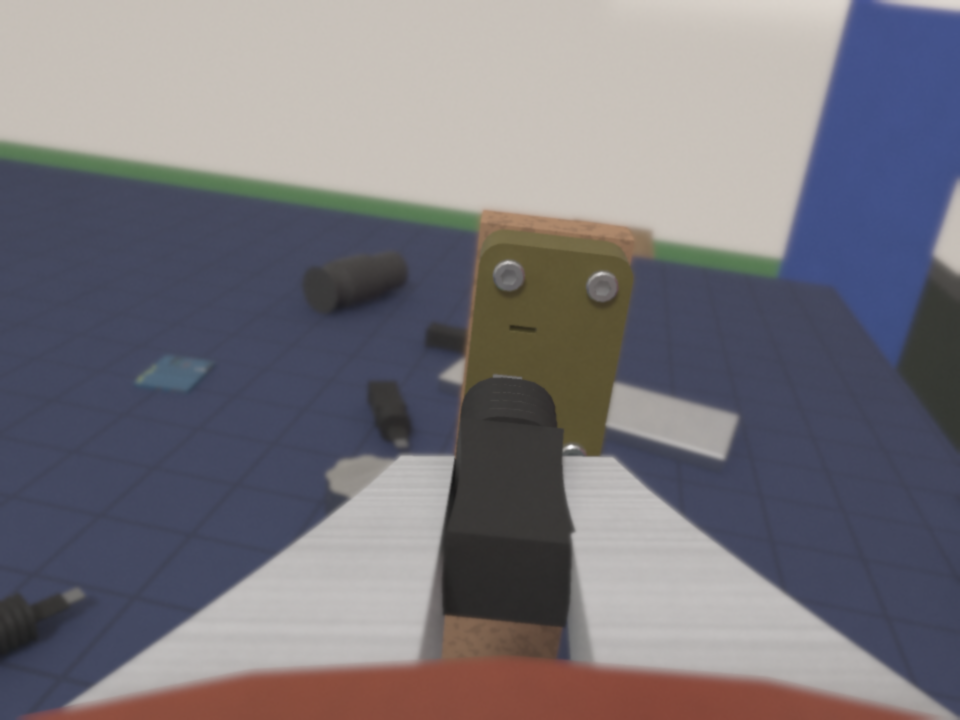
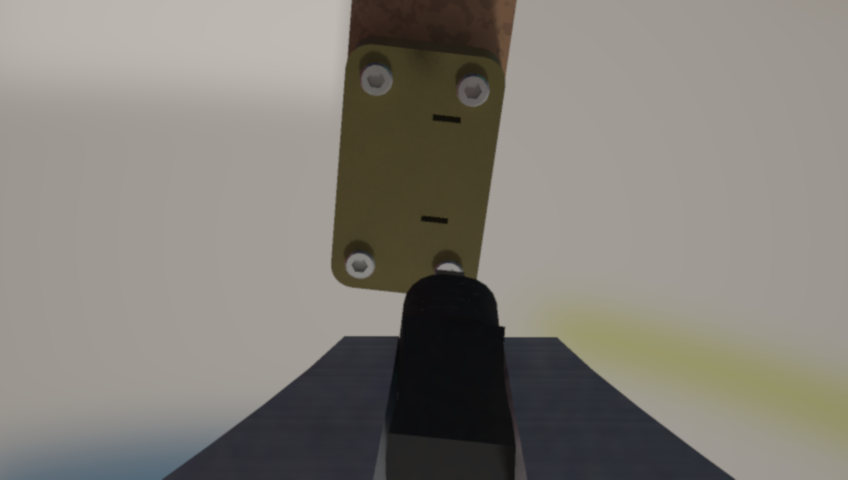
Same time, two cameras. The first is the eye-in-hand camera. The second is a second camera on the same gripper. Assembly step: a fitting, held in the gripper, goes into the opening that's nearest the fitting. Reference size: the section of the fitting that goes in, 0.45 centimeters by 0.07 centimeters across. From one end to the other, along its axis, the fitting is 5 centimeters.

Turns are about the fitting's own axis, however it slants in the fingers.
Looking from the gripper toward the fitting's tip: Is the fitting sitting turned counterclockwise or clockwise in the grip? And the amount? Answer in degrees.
6.4° clockwise

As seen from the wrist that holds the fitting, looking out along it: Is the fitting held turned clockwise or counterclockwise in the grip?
Clockwise
